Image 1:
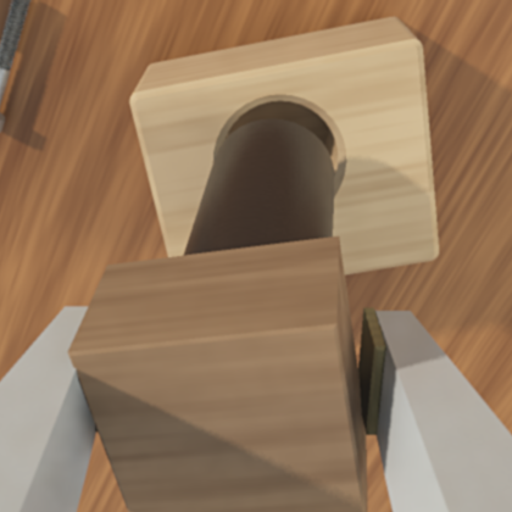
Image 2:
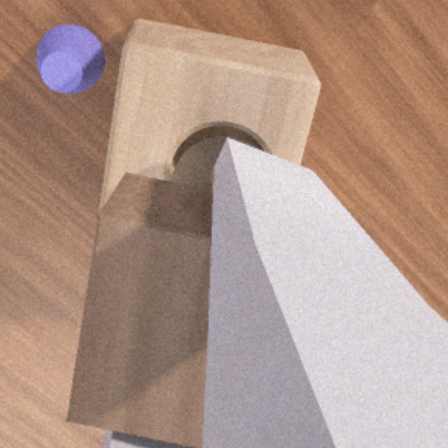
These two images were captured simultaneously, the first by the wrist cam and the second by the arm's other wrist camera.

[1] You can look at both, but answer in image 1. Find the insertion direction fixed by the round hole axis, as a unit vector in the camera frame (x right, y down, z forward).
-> [0.02, -0.50, 0.86]
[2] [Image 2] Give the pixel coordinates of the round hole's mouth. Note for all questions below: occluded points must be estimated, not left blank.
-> (220, 175)
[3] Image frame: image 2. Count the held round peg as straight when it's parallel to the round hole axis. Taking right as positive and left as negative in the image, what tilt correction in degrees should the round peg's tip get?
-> -4°
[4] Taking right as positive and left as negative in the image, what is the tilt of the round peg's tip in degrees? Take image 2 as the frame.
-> 4°
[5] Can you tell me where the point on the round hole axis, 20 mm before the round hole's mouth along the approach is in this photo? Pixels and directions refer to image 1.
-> (281, 187)
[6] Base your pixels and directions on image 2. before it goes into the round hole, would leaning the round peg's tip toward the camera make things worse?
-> no
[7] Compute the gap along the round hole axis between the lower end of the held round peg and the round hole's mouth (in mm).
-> 11.6 mm
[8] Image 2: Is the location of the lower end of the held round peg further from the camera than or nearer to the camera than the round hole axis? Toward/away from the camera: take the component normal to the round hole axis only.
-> nearer
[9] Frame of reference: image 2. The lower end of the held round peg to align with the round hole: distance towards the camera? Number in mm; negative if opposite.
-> -1.4
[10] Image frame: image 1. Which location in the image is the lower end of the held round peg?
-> (273, 175)
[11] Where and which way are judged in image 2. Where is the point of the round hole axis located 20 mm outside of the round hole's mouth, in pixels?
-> (221, 201)
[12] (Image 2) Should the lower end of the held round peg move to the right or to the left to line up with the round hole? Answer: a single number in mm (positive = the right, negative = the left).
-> -1.0
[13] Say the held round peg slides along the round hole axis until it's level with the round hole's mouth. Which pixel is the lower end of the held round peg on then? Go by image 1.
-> (273, 161)
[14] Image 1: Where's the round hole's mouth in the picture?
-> (279, 162)
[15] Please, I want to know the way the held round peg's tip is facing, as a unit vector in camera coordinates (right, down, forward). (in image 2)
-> [0.05, -0.33, 0.94]
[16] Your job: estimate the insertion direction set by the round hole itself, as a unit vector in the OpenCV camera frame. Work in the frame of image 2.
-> [-0.02, -0.44, 0.90]
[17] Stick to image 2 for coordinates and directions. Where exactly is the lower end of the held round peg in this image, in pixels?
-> (223, 185)
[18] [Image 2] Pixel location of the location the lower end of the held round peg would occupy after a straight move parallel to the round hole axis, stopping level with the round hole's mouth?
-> (222, 170)
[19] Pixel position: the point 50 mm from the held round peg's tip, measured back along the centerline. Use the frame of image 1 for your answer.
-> (255, 278)
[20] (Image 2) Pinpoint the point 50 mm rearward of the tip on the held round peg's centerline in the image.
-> (214, 243)
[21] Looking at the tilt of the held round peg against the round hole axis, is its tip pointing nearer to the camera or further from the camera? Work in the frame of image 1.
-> nearer
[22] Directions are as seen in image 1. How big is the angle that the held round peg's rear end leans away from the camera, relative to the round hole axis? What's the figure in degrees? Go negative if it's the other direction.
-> +6
